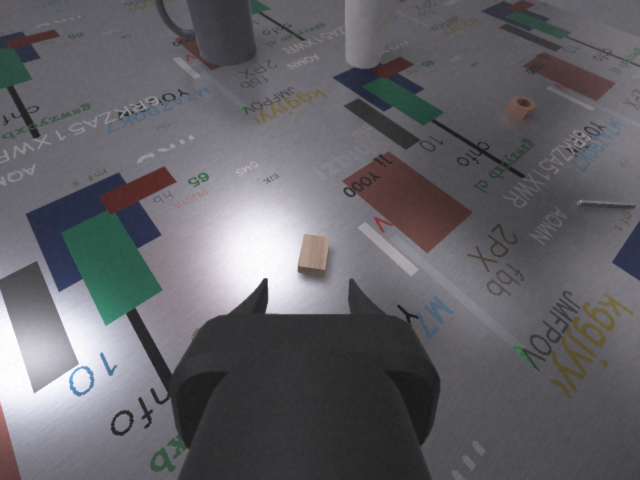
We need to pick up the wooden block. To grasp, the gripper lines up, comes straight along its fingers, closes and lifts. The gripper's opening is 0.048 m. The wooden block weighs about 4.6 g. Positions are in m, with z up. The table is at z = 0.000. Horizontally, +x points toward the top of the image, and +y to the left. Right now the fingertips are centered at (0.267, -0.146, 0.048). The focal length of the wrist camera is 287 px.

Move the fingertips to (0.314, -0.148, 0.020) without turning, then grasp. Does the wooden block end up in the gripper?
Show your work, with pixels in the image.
Open fingertips: (280, 245) and (343, 246)
Their height above the table: 0.020 m
Way in: clear.
Between the pads: nothing. They close 0.003 m to the side of it.
Answer: No

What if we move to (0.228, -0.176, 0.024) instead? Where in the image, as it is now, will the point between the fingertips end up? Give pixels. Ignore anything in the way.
(357, 365)
